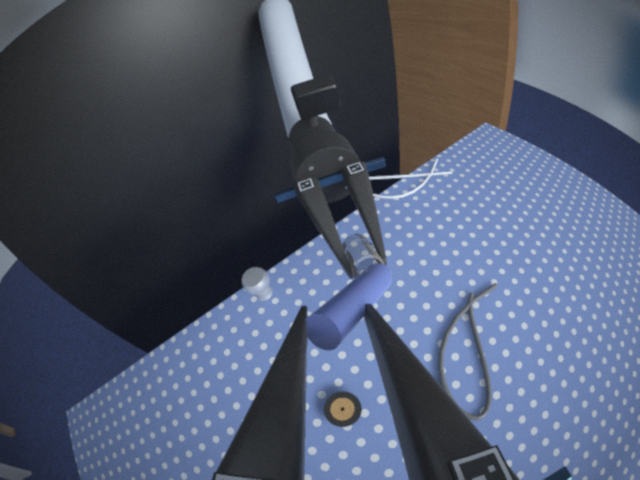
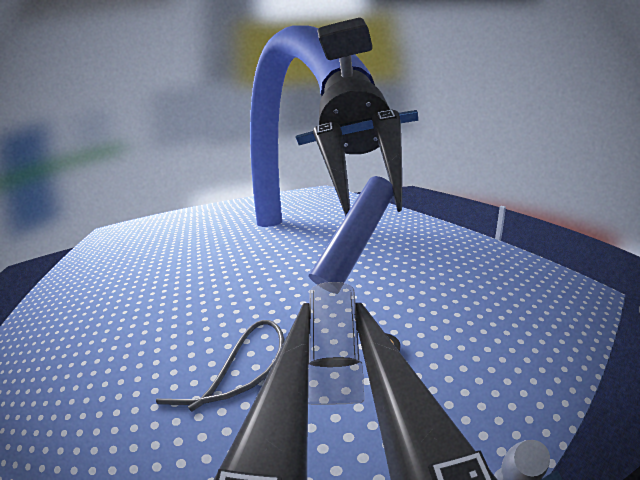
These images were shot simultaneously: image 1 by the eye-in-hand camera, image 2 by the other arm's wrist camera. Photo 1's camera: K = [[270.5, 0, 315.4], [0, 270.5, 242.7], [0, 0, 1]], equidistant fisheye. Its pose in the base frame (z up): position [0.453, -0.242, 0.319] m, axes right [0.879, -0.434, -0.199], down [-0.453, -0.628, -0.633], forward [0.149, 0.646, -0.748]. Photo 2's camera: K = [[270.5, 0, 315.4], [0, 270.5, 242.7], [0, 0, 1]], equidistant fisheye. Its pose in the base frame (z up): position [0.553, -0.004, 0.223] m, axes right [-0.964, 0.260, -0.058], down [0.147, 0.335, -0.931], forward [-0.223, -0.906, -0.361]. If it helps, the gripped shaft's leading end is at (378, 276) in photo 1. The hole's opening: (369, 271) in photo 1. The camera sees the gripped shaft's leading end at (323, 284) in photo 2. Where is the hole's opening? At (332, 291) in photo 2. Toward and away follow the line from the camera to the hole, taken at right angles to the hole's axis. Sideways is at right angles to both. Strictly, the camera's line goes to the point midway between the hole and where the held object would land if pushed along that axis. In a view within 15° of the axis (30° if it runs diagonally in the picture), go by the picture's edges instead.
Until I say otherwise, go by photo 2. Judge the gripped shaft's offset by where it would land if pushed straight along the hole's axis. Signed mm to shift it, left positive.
-5.2 mm
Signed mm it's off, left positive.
5.2 mm
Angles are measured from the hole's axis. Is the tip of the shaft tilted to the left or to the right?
The tip is tilted to the left.
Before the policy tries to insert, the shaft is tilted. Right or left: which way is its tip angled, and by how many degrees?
Left, 32 degrees
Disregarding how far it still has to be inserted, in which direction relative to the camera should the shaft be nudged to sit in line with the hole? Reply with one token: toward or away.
toward
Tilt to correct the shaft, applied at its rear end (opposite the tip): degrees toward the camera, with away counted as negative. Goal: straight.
-10°
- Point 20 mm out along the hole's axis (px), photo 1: (375, 281)
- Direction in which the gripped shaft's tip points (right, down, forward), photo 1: [0.53, -0.23, 0.82]
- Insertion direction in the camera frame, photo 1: [-0.03, -0.27, 0.96]
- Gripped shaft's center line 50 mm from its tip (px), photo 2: (359, 223)
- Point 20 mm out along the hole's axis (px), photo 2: (330, 263)
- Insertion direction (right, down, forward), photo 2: [0.01, 0.81, -0.58]
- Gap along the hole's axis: 7.2 mm
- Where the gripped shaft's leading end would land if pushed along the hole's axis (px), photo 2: (323, 294)
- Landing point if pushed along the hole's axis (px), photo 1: (376, 273)
